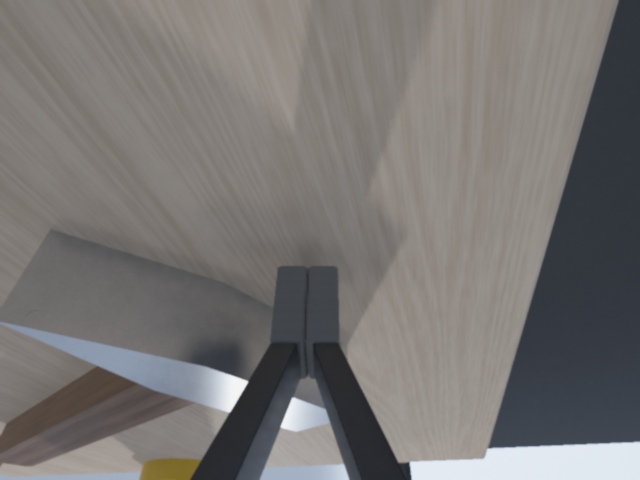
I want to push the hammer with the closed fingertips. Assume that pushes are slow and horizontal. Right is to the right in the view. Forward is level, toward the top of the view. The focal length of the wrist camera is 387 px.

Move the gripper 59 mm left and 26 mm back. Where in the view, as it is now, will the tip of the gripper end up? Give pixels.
[148, 328]

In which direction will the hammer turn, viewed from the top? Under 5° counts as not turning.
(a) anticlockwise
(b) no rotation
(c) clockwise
a
